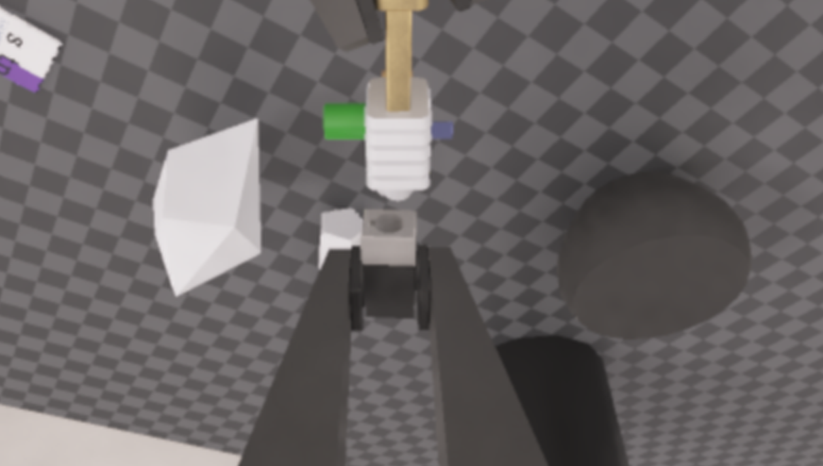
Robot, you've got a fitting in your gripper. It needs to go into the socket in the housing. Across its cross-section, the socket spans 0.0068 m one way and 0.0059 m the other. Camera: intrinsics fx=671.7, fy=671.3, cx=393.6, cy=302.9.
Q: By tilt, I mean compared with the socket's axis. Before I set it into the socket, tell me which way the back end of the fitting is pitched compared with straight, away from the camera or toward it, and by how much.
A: Away from the camera by 2°
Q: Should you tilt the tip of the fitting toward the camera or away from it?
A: away
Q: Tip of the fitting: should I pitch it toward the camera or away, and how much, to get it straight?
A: Away, 2°
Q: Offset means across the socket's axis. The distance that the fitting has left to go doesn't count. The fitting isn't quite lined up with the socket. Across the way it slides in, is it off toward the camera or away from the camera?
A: toward
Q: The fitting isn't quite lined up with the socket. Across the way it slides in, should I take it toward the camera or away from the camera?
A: away
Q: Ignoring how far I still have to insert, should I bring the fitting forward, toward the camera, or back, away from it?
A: I should bring it back.
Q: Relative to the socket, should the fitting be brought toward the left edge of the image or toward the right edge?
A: It should be brought toward the left edge.
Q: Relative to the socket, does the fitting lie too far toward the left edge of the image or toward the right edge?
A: It lies too far toward the right edge.
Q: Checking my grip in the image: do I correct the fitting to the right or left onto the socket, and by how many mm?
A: Left, 1.7 mm
